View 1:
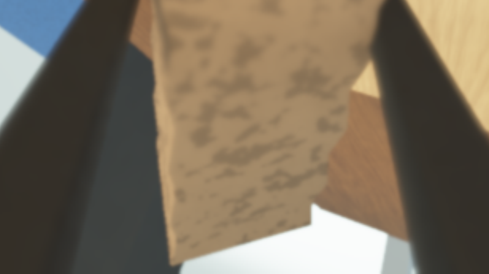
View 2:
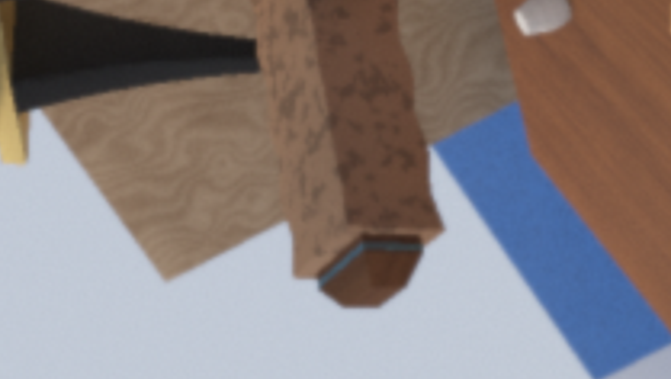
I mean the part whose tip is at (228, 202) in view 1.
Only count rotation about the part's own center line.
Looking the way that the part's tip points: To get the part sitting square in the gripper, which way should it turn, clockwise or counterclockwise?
clockwise
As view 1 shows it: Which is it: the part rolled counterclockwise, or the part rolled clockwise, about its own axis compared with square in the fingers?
counterclockwise
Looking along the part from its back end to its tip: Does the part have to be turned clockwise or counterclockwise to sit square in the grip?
clockwise
